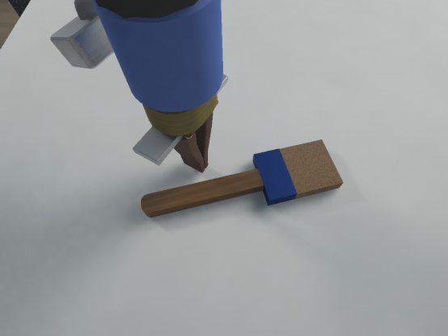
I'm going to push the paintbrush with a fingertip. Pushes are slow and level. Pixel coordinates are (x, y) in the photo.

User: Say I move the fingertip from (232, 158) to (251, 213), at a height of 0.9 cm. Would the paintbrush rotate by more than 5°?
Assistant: Yes
